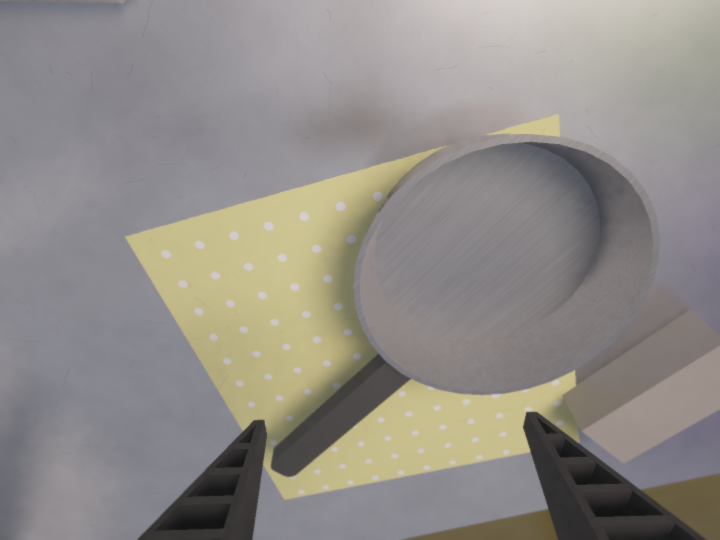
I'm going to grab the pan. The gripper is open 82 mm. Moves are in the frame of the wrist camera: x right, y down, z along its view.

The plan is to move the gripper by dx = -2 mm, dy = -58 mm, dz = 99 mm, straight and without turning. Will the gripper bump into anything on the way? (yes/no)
no

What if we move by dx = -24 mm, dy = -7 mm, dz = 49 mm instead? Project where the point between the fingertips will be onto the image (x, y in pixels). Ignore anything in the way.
(329, 368)

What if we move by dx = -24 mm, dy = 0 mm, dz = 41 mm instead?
(328, 389)

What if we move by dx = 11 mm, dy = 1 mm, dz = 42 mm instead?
(414, 392)

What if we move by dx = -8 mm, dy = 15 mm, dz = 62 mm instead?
(366, 410)

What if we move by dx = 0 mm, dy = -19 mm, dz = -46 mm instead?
(411, 405)

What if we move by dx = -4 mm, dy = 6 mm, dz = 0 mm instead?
(381, 443)

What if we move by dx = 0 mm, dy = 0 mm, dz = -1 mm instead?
(394, 424)
